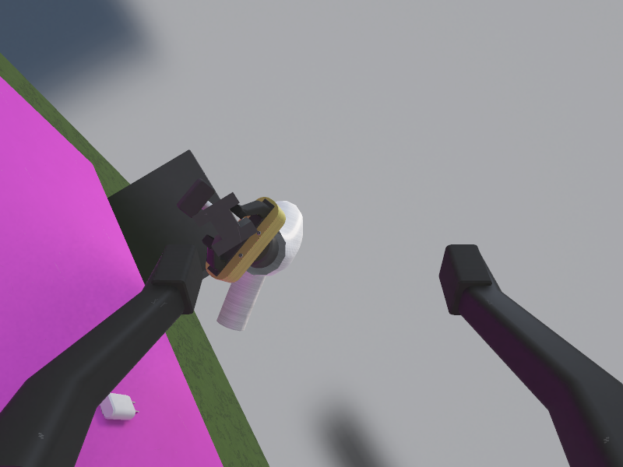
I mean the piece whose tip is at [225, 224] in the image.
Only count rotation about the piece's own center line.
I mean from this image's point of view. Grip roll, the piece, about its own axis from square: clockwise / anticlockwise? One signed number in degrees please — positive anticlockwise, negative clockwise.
-18
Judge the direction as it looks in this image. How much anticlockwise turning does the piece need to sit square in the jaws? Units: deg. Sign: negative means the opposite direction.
18
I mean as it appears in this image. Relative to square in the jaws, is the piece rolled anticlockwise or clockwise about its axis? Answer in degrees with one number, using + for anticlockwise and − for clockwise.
-18
